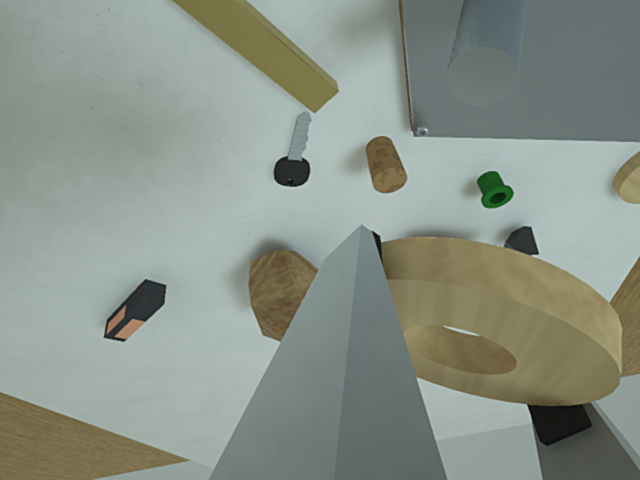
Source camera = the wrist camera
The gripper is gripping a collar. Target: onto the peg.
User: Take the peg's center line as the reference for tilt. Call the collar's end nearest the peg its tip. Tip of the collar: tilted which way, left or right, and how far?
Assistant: 3.3° to the right
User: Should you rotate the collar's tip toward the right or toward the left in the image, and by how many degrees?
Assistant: Toward the left, 3.3°
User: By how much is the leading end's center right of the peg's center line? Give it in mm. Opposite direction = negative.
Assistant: 5
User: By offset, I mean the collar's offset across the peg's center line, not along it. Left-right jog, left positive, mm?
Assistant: 5 mm
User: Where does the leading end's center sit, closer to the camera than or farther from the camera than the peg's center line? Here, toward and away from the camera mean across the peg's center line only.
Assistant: Closer
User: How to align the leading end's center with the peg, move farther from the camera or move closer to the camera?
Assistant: Farther
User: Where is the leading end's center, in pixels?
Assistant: (465, 312)
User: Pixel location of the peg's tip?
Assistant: (481, 78)
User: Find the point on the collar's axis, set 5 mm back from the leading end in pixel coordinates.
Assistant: (460, 333)
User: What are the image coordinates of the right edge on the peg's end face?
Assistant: (518, 79)
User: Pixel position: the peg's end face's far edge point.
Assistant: (477, 106)
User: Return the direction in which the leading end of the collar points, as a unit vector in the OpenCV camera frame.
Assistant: [0.35, -0.81, 0.48]
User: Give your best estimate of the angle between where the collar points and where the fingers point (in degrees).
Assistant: 28.0°
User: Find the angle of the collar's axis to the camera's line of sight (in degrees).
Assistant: 64.5°
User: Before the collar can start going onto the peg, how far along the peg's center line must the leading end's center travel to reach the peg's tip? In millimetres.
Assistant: 81 mm
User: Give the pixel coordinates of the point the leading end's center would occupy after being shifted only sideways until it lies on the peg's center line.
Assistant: (441, 310)
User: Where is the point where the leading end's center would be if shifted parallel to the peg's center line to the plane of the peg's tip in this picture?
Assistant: (498, 75)
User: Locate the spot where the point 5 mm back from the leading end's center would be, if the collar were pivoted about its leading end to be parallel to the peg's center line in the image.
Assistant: (462, 333)
